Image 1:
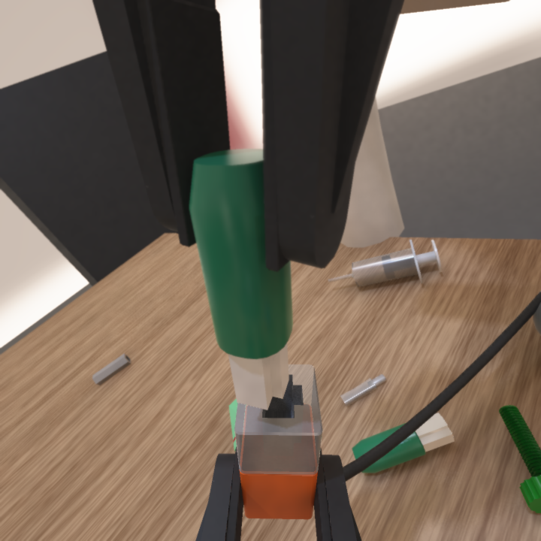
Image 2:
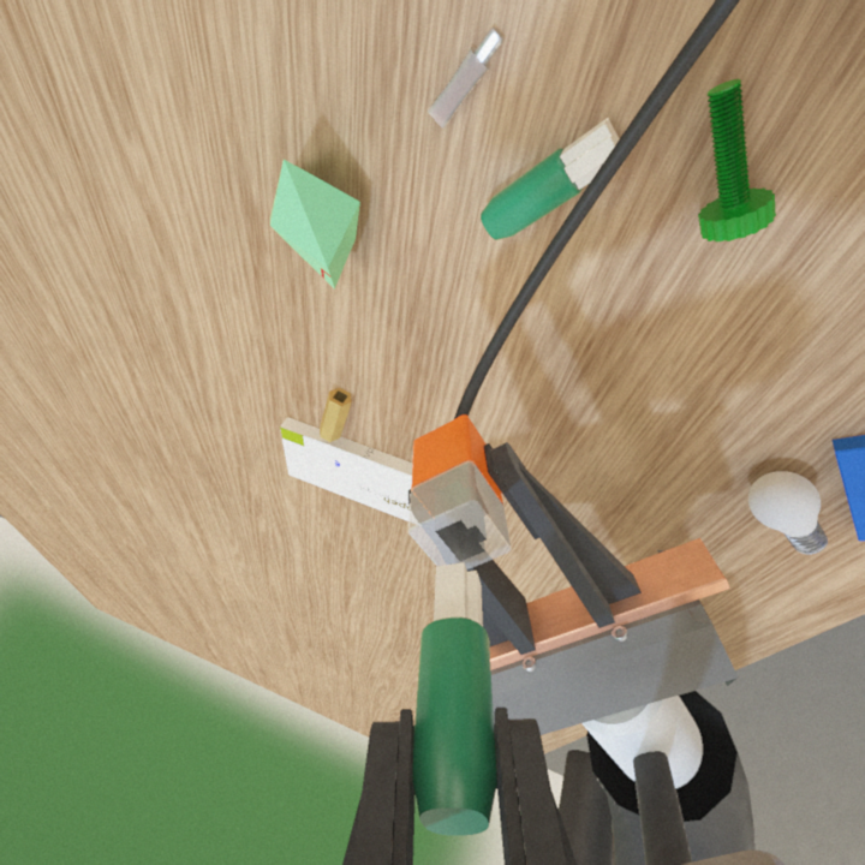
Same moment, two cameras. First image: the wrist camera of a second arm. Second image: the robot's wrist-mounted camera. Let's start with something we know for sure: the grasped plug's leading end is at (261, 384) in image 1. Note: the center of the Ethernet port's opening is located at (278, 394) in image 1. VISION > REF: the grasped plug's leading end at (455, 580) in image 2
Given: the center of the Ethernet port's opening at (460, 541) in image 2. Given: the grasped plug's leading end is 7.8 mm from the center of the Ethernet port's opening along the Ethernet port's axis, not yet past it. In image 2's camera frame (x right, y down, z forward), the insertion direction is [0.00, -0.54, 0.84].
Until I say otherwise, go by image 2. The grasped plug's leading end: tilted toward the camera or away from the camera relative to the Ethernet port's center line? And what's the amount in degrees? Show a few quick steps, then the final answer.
Leading end at (455, 580)
30 mm back along its center line: (455, 709)
If it were straight, that would be at (461, 707)
The difference has a component of 2.4 px away from the camera
At about 2.94 px/mm, that's 2.4 / 2.94 = 0.8 mm
Its tail end leans asin(0.8 / 30) = 2° that way, so its leading end points toward the camera
Answer: Toward, 2°
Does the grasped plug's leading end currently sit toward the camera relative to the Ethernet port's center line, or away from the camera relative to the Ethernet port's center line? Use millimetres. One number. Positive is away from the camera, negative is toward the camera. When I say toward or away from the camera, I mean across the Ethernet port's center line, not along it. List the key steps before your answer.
Image 2: leading end at (455, 580), Ethernet port at (460, 541)
Image 1: leading end at (261, 384), Ethernet port at (278, 394)
Let g be the gap along the axis, d the offset away from image 2's camera, and s the offset to the right in image 2
s ≈ -1.6 mm
In image 2 it looks 8.8 mm out along the axis: 0.71 g + 0.71 d + 0.01 s = 8.8
In image 1 it looks 2.1 mm out along the axis: 0.61 g - 0.7 d - 0.37 s = 2.1
Solving: g = 7.8 mm, d = 4.6 mm
Answer: +4.6
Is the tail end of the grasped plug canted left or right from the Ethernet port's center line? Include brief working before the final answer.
Leading end at (455, 580)
30 mm back along its center line: (455, 709)
If it were straight, that would be at (461, 707)
The difference has a component of 6.8 px left
At about 5.37 px/mm, that's 6.8 / 5.37 = 1.3 mm
Its tail end leans asin(1.3 / 30) = 2° that way, so its leading end points right
Answer: Left
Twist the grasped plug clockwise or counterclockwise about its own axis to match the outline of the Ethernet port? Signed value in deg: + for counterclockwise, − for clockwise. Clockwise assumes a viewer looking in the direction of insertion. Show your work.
Across its leading end, its midline runs from (437, 582) to (474, 577)
Matched to the Ethernet port, that would run from (439, 585) to (472, 574)
So it's rolled about 17° clockwise
Answer: +17
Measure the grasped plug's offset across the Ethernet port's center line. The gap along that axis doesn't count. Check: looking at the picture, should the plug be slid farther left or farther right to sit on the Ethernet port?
Farther right
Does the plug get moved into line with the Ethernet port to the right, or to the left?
right
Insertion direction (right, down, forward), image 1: [0.01, 0.86, 0.51]
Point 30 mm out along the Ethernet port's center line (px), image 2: (467, 653)
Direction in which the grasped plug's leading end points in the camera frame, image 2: [0.04, -0.56, 0.83]
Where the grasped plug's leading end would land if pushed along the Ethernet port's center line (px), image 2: (454, 555)
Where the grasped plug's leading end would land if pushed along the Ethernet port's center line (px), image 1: (262, 407)
